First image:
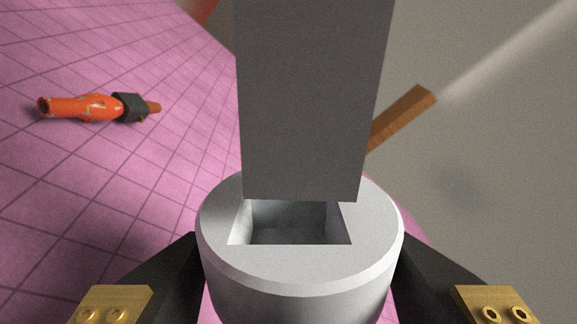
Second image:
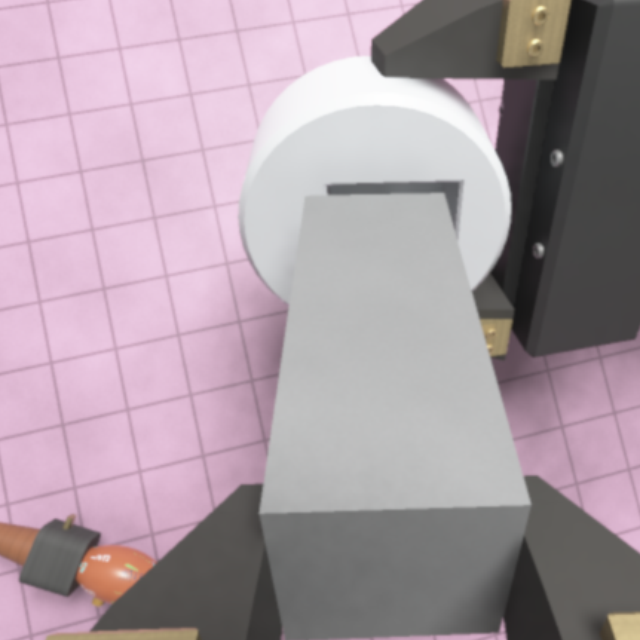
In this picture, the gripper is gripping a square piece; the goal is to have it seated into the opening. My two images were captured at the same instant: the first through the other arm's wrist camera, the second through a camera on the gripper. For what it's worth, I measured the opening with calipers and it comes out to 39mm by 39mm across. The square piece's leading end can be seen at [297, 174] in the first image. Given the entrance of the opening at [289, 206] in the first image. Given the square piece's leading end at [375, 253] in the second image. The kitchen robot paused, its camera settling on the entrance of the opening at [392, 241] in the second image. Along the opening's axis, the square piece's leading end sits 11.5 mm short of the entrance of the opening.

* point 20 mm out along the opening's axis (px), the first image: [289, 162]
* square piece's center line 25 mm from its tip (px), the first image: [301, 113]
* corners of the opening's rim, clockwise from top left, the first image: [249, 182], [329, 182], [348, 242], [230, 242]
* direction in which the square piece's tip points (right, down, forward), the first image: [-0.04, 0.91, 0.41]
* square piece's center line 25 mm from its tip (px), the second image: [378, 305]
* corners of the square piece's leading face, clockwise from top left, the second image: [305, 195], [444, 193], [436, 304], [314, 307]
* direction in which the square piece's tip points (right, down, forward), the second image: [-0.03, -0.59, 0.81]
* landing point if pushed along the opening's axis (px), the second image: [373, 232]
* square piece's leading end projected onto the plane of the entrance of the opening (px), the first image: [297, 197]

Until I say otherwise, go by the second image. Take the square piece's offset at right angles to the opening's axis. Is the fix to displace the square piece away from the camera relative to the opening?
Yes

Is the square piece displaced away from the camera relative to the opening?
No

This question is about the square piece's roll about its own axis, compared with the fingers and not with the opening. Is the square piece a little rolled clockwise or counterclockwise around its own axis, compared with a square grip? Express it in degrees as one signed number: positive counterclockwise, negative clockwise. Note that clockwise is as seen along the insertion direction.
0

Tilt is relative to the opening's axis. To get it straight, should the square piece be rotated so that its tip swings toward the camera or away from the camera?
Toward the camera

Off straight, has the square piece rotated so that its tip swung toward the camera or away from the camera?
Away from the camera

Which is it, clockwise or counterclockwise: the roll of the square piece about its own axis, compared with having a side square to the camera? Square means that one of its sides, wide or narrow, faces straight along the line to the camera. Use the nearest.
clockwise

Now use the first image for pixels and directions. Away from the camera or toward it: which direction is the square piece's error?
Away from the camera.

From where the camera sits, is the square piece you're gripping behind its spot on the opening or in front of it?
Behind
